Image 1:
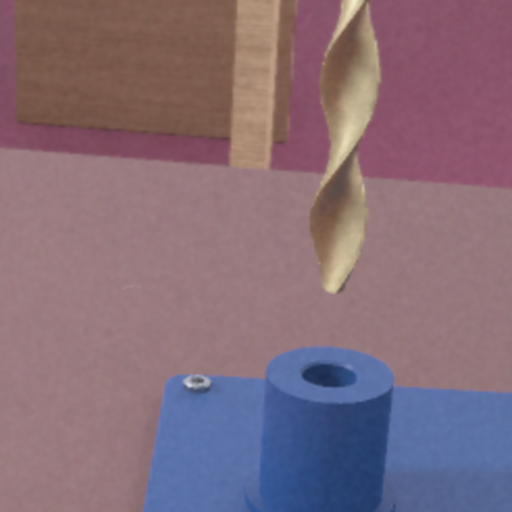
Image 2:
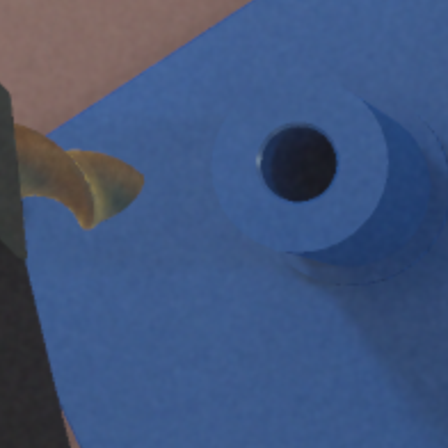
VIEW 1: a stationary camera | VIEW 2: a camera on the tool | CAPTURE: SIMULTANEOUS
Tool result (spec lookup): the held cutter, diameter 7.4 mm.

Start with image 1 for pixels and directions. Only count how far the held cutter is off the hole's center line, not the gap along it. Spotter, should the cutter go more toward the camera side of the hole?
No
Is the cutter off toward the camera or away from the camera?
toward the camera
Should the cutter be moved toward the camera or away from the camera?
away from the camera
